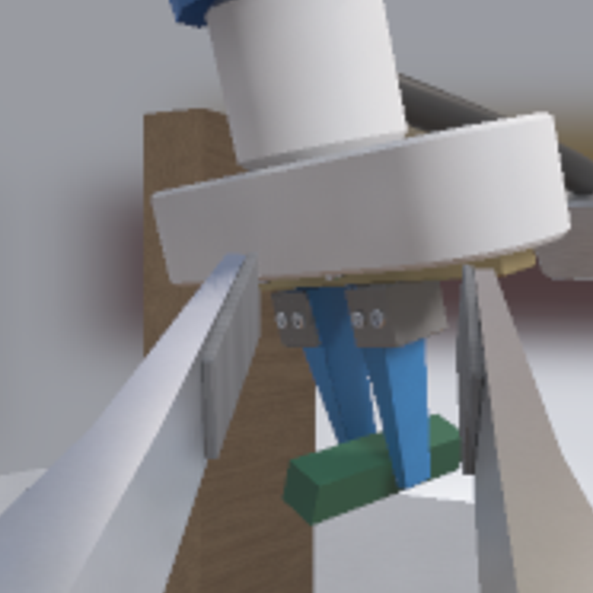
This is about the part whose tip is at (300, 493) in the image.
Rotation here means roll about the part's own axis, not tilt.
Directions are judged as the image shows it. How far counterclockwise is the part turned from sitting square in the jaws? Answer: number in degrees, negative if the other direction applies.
-28
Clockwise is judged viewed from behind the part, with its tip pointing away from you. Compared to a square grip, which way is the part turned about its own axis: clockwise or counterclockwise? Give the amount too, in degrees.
28° counterclockwise
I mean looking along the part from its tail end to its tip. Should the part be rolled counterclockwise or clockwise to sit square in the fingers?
clockwise
